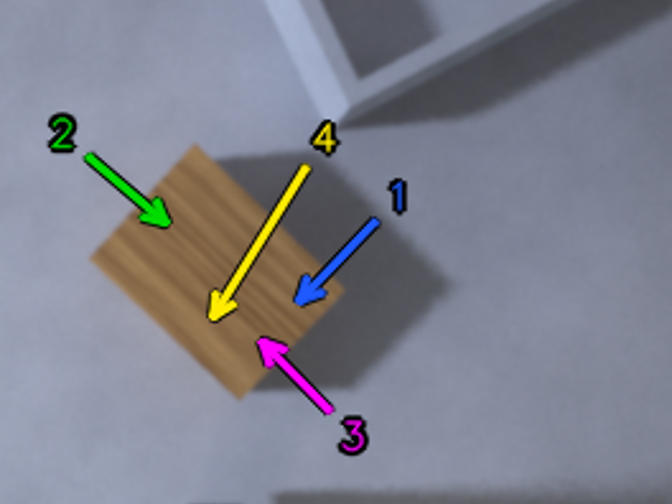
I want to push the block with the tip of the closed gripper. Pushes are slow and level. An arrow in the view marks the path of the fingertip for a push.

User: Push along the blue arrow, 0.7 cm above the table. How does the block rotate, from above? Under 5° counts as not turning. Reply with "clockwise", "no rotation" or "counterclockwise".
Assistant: clockwise
